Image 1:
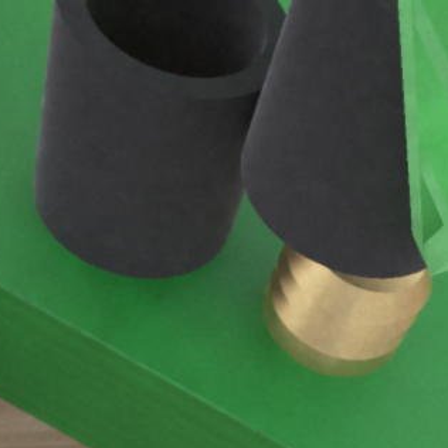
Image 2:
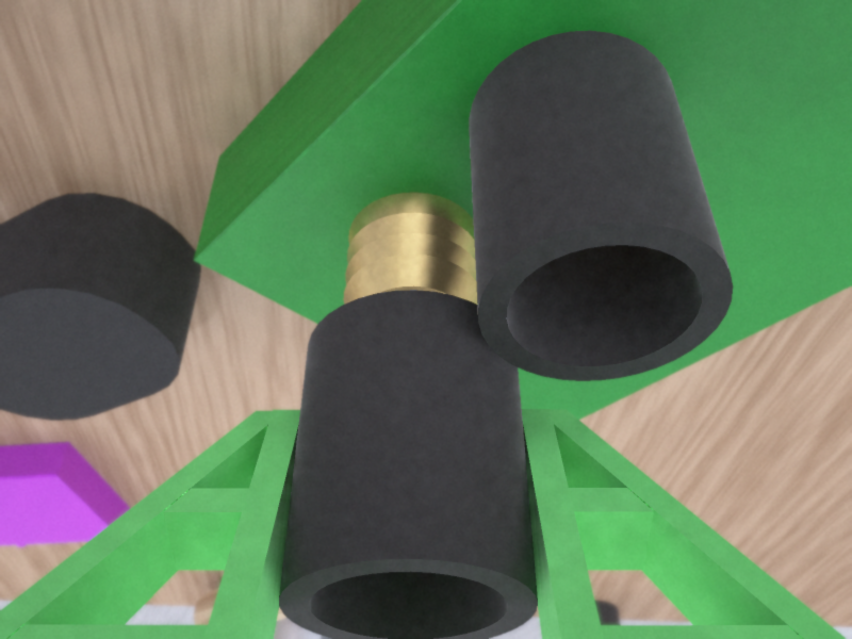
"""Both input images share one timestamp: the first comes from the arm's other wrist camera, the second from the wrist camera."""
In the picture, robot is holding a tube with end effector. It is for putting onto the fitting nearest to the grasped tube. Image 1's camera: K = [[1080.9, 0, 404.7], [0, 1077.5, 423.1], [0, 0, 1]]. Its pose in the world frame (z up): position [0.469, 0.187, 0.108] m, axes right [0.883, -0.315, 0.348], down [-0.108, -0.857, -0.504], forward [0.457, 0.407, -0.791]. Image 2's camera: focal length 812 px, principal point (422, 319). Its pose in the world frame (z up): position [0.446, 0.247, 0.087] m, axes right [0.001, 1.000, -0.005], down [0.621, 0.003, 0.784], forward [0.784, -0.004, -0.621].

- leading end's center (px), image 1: (351, 189)
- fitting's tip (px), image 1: (369, 243)
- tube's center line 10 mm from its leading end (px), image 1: (388, 108)
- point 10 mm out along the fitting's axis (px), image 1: (405, 173)
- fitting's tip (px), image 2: (412, 322)
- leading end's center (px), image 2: (412, 355)
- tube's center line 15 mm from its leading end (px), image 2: (410, 493)
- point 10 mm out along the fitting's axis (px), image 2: (411, 399)
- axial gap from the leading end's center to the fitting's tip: 7.8 mm
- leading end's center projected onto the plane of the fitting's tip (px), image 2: (413, 295)
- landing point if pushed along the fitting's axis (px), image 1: (326, 244)

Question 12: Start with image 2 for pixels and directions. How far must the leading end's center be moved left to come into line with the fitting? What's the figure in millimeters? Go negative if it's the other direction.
0.0

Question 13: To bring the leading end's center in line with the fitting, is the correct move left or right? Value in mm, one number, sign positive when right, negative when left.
0.0

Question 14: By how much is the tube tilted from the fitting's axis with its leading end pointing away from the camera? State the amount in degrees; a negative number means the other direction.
0

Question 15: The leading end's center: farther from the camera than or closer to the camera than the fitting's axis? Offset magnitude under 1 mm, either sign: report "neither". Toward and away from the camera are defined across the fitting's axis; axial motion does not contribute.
closer

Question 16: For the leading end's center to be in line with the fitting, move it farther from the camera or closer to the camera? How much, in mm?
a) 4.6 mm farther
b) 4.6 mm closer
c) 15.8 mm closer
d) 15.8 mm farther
a

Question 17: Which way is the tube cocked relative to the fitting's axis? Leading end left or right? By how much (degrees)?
0°
